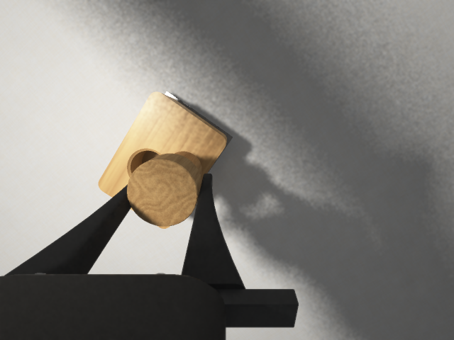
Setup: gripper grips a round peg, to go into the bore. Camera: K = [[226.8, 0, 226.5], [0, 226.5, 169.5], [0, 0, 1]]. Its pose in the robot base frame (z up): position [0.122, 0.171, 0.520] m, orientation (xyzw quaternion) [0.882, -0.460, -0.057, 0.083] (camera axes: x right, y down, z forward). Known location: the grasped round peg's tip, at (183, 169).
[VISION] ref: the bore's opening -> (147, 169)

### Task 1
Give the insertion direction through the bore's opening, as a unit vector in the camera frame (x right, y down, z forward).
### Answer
[0.02, -0.20, 0.98]
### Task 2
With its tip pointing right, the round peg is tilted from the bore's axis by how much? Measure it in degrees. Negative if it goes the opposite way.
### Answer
-1
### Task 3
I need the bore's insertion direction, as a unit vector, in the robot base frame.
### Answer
[0.00, 0.00, -1.00]
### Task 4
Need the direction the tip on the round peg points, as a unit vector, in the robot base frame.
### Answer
[0.00, 0.03, -1.00]
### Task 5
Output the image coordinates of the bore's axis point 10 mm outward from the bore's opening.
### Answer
(143, 171)
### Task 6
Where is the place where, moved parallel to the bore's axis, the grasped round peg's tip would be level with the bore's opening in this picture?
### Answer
(183, 169)
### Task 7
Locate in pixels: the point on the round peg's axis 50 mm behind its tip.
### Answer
(168, 186)
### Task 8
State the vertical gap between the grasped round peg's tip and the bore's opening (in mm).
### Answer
1 mm
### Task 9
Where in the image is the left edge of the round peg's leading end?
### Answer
(165, 169)
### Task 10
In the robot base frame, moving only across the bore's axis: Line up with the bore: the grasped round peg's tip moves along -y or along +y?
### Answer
+y
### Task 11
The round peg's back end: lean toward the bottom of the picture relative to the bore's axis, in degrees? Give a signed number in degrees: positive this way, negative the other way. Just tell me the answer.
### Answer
+1
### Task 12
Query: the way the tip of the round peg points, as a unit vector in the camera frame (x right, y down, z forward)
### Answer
[0.00, -0.22, 0.98]
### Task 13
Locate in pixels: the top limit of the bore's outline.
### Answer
(146, 150)
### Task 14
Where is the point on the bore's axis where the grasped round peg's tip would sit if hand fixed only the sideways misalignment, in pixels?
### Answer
(147, 169)
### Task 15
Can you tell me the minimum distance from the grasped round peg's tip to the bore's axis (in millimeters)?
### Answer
30 mm
